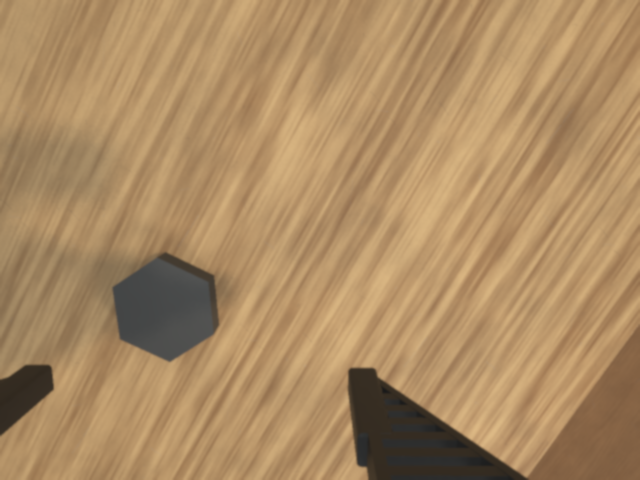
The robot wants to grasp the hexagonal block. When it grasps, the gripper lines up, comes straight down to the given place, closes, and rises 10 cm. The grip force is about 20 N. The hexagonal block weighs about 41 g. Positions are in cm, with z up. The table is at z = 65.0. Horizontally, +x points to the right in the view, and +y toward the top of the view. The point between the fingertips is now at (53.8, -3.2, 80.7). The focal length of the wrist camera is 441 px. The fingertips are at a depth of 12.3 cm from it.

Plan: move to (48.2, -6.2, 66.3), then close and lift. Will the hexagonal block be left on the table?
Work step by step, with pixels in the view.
Open fingertips: (106, 306) and (239, 307)
Their height above the table: 1.3 cm
Way in: clear.
The fingers overlap it by 0.3 cm from their tips.
Width at the pads: 5.8 cm
Once gripped, the pads press on it head-on.
Weight: about 41 g
Center of mass: (167, 306), 0.2 cm horizontally from the middle of where it's gripped
The pads can hold that.
Answer: No

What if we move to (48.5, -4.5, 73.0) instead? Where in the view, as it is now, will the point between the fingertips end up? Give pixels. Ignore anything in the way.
(131, 319)

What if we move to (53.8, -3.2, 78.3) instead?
(220, 342)

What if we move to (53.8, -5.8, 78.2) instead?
(223, 412)

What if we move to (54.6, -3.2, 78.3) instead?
(242, 342)

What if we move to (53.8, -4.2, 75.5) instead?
(236, 336)

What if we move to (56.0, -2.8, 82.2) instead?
(275, 392)

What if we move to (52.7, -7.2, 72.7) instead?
(226, 372)

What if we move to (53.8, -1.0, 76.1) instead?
(230, 262)
